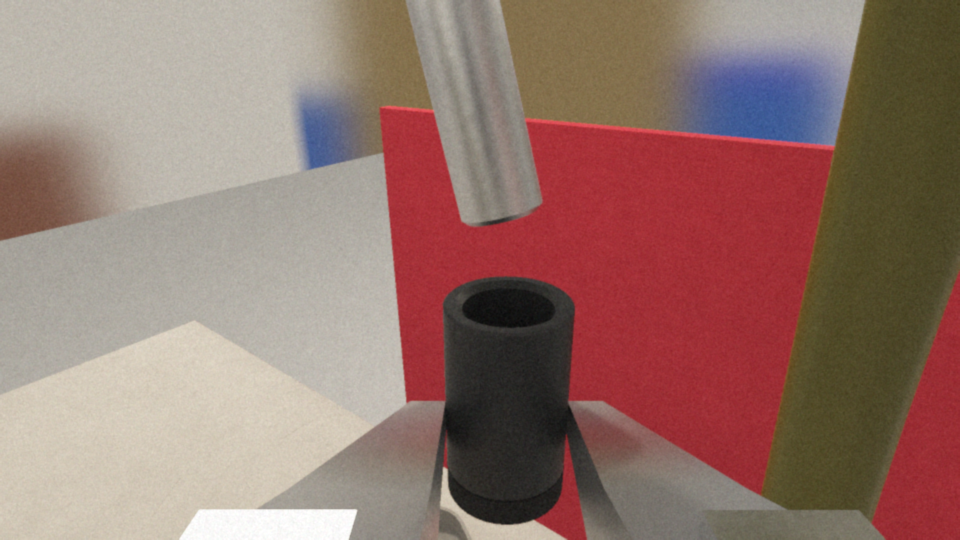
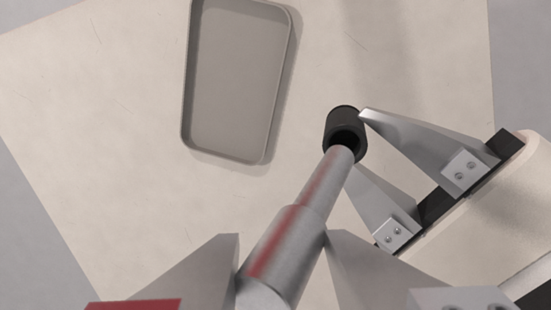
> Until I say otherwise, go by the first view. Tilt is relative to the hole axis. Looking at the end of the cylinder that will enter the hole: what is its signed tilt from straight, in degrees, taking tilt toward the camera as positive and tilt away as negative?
7°
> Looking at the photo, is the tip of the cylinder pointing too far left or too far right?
It's pointing too far right.
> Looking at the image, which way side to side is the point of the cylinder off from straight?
Right
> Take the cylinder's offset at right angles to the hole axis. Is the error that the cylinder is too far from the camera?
Yes
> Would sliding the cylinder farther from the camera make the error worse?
Yes
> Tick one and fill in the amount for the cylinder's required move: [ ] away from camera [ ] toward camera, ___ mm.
Toward camera, 1.8 mm
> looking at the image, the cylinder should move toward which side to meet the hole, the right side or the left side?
the right side
